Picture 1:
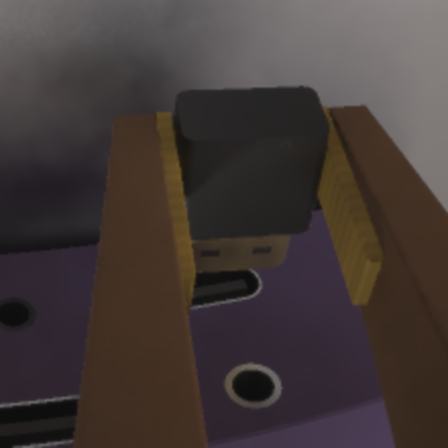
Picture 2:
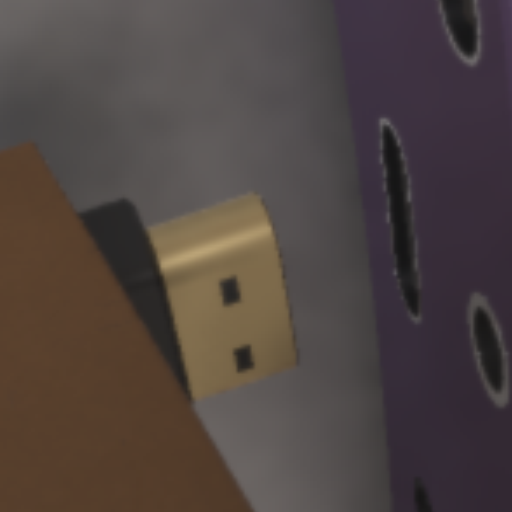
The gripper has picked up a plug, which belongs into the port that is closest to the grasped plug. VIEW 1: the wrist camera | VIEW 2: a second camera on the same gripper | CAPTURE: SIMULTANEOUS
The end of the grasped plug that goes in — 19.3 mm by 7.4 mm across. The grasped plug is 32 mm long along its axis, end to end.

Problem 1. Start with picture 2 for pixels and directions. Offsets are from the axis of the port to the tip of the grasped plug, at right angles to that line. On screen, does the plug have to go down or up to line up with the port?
Up

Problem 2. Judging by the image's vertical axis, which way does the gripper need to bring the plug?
Up

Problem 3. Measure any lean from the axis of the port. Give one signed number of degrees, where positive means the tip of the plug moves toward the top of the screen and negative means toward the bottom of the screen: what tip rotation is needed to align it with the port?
-4

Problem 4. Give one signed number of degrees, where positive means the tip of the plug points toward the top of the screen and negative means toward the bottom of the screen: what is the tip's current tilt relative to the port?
4

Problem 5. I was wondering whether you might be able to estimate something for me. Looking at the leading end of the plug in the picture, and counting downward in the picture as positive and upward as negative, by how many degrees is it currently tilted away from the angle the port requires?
-4°

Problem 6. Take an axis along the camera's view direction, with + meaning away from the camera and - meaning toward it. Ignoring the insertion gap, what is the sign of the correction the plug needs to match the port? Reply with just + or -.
+

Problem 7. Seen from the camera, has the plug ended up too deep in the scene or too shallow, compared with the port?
Too shallow

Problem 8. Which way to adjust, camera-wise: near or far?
Far.
